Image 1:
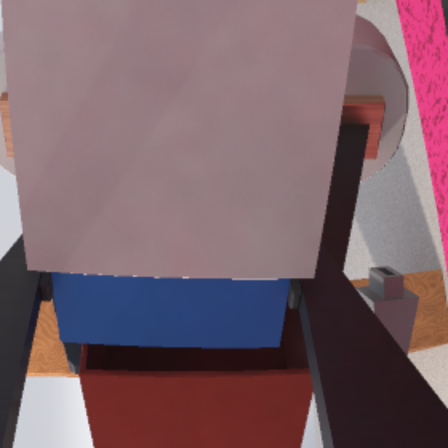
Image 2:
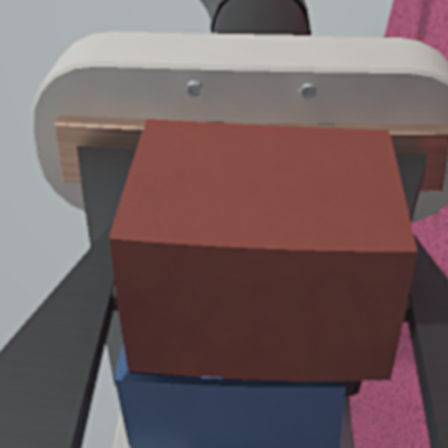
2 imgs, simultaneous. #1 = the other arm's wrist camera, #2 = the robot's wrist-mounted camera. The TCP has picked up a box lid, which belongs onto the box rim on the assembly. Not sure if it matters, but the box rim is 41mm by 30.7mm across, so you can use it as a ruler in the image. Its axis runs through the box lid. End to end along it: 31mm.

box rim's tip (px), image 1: (170, 291)
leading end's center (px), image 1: (196, 309)
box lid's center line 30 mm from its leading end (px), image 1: (196, 389)
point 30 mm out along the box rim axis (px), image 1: (169, 381)
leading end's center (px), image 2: (260, 310)
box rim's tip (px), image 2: (232, 328)
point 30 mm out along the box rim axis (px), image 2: (228, 202)
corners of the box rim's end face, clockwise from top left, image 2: (139, 274), (334, 279), (345, 387), (114, 379)
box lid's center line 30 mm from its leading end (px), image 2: (265, 184)
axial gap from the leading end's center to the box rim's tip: 4.8 mm
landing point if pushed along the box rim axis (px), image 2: (261, 327)
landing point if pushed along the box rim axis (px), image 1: (197, 293)
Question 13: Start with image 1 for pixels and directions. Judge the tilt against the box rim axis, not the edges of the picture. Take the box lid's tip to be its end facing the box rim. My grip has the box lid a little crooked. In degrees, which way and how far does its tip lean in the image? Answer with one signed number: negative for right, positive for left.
2°
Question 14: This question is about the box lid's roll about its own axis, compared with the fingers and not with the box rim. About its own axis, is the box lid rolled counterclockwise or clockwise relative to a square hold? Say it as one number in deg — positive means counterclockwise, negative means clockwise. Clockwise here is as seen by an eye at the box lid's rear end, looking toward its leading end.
0
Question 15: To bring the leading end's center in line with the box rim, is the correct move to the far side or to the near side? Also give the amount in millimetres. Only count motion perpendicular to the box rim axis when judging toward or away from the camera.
far side, 0.2 mm
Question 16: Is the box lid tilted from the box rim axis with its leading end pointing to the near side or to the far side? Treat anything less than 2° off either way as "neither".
near side
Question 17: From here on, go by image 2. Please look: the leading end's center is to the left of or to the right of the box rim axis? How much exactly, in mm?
right, 5.4 mm
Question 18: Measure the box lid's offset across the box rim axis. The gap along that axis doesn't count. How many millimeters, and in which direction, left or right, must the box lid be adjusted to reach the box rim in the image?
5.4 mm, left
